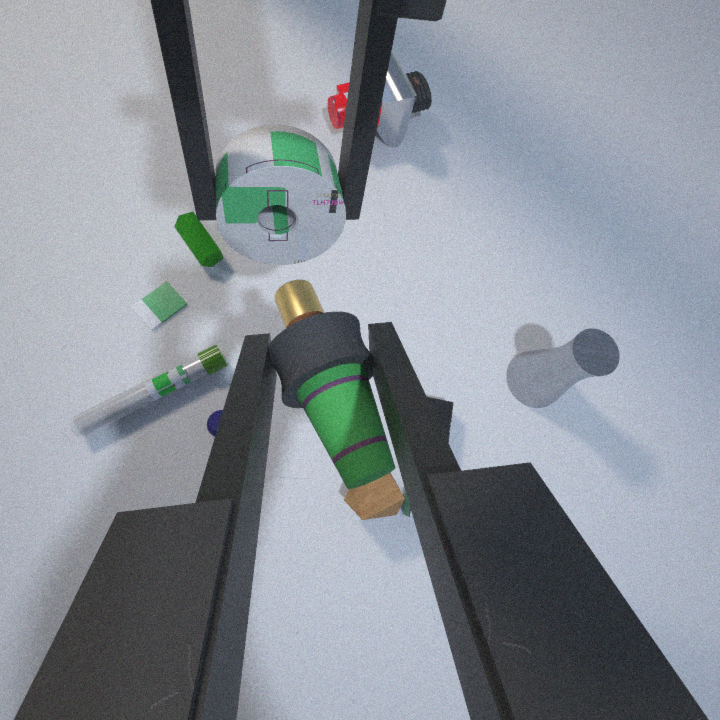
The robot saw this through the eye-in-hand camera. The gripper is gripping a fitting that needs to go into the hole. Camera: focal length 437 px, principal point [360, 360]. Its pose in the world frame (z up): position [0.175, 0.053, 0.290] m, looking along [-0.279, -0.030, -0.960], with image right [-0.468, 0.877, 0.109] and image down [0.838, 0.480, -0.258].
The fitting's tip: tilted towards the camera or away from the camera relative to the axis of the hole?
towards
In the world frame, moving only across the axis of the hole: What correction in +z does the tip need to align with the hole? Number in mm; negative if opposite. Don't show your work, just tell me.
+0.3
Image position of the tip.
[293, 292]
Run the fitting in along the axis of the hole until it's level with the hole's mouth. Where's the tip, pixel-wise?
[284, 222]
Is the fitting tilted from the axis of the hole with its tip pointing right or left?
left
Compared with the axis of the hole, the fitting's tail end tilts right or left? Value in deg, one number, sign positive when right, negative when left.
+13
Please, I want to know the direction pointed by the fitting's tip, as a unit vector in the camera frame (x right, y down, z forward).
[-0.39, -0.84, 0.38]
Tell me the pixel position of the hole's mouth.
[277, 221]
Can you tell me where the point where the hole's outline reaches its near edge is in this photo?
[275, 206]
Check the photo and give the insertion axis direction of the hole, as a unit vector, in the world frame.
[-0.78, -0.58, -0.25]
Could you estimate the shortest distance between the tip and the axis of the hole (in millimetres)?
2.5 mm
